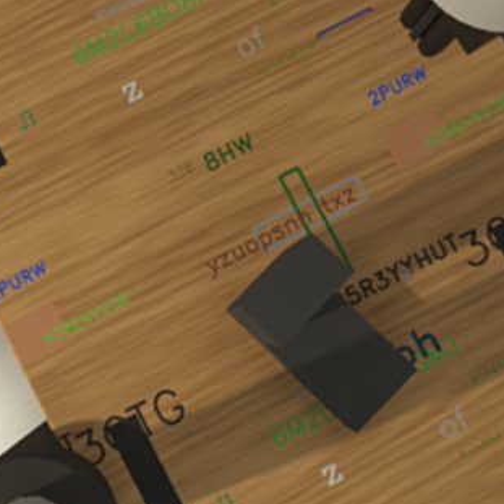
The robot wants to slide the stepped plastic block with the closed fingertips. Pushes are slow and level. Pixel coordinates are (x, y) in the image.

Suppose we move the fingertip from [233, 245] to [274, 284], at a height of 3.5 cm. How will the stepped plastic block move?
It slides along with almost no turn.
